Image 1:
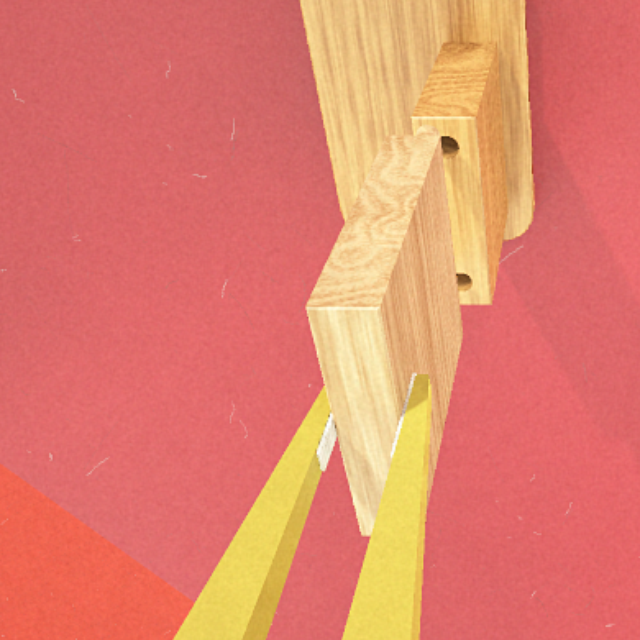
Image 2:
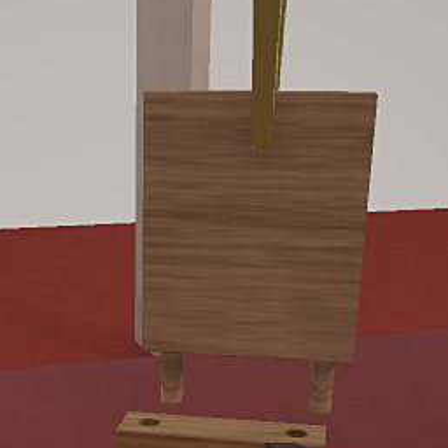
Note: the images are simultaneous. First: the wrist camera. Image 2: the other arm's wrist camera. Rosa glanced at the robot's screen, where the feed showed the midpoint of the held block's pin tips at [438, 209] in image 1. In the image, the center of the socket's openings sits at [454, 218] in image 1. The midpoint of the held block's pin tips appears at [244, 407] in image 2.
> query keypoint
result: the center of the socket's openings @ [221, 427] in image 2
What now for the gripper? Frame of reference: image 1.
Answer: Move the held block 4.2 mm to the right and 4.1 mm further from the camera. Then slide it straight in.
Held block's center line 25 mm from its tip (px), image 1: [420, 268]
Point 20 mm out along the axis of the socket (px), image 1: [442, 263]
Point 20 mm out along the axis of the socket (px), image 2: [224, 350]
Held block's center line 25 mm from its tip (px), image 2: [249, 309]
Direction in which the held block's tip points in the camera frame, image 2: [-0.01, 0.93, 0.36]
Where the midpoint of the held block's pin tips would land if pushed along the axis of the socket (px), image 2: [243, 425]
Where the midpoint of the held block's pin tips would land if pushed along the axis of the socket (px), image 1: [441, 198]
